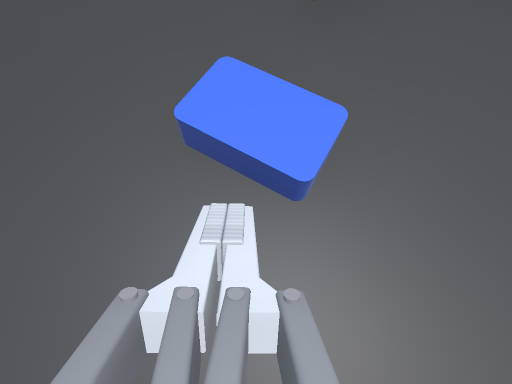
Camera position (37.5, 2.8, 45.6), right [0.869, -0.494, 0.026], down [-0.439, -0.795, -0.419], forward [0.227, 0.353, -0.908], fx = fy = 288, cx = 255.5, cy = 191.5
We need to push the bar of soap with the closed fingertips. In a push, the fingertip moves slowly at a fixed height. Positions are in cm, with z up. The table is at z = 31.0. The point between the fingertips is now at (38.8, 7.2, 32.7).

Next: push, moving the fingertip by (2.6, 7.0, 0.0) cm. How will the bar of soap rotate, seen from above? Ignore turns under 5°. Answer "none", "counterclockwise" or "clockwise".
clockwise

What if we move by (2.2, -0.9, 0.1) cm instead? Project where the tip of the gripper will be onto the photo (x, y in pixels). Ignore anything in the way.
(278, 214)

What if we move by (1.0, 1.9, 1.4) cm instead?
(225, 165)
